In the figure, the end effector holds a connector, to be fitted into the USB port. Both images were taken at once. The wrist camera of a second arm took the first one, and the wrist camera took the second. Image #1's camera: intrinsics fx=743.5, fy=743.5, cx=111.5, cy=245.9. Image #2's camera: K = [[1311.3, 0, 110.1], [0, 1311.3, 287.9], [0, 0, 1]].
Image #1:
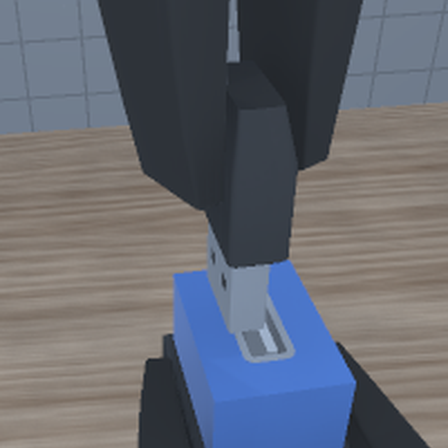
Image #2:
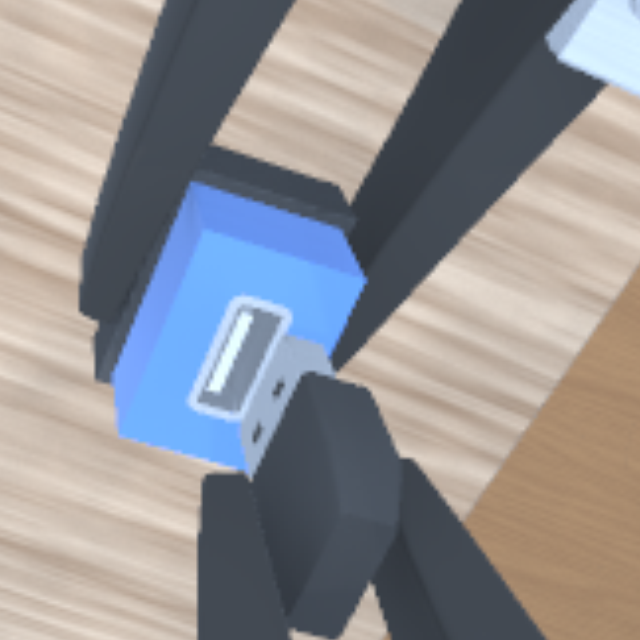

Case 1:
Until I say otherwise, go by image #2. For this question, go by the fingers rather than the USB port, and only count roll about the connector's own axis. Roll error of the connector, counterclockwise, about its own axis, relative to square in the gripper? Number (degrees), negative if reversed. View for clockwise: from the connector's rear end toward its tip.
-22.3

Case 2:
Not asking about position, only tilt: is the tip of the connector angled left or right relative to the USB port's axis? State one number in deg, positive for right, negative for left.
0.0

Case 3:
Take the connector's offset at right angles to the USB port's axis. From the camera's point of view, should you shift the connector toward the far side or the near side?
The near side

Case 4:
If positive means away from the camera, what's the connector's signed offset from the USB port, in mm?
+1.5 mm
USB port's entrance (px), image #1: (256, 323)
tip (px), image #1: (233, 301)
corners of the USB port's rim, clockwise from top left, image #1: (227, 296), (259, 292), (287, 352), (251, 357)
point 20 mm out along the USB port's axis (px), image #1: (266, 197)
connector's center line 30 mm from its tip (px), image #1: (246, 85)
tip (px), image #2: (279, 387)
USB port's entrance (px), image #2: (239, 359)
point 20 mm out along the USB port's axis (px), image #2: (268, 468)
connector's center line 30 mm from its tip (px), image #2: (340, 577)
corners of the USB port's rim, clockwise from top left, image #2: (240, 302), (283, 316), (238, 414), (196, 402)
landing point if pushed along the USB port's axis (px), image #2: (272, 363)
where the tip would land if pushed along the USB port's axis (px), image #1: (232, 329)

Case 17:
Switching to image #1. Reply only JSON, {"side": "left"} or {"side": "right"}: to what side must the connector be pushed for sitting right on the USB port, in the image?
{"side": "right"}

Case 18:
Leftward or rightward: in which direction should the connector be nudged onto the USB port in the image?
Rightward
